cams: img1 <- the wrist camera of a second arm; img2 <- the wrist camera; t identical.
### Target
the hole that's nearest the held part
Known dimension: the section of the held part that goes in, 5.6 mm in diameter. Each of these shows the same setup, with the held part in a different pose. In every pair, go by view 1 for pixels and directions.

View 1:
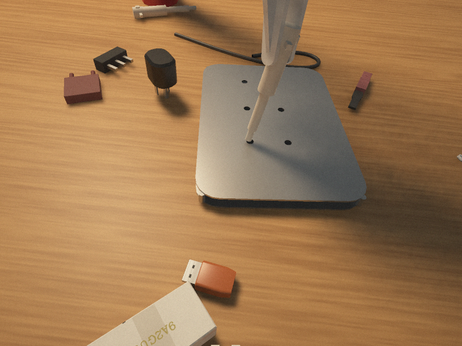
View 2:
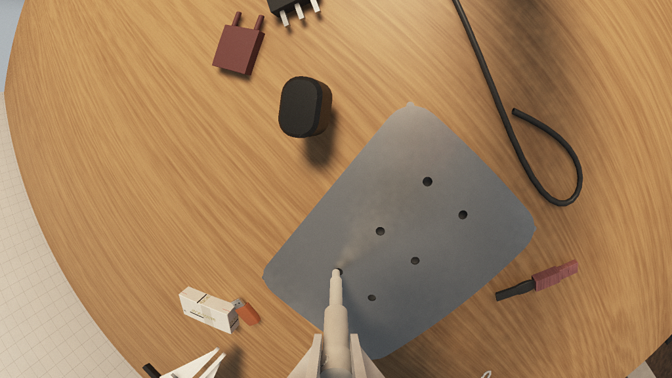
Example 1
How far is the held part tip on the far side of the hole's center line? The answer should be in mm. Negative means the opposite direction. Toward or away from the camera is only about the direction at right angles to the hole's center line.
-0.6

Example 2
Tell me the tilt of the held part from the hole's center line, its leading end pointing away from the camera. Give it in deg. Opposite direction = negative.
-10
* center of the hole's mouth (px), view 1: (250, 141)

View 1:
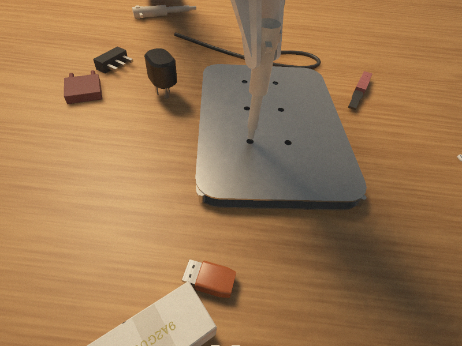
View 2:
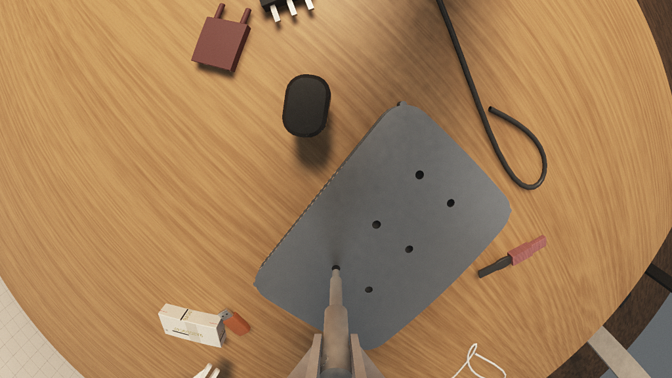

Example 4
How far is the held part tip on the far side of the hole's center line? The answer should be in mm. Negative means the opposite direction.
0.0

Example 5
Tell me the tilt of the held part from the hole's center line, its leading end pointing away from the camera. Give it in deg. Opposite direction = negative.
0
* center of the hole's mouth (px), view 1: (250, 141)

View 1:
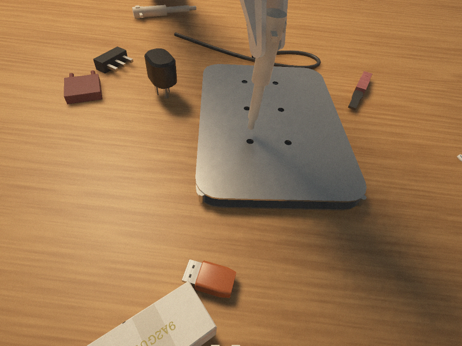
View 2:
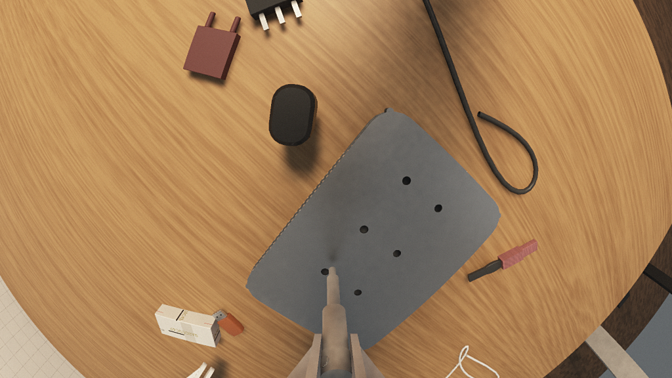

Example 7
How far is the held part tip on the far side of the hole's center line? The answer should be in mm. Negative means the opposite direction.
9.0
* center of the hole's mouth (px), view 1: (250, 141)
